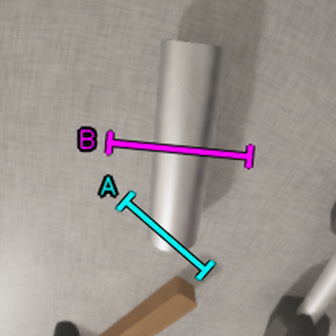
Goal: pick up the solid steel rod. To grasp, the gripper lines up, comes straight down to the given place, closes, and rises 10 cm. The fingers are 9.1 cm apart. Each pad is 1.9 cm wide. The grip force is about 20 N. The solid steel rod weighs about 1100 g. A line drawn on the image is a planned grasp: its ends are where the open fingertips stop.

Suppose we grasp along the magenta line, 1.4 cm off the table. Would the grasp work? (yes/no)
yes
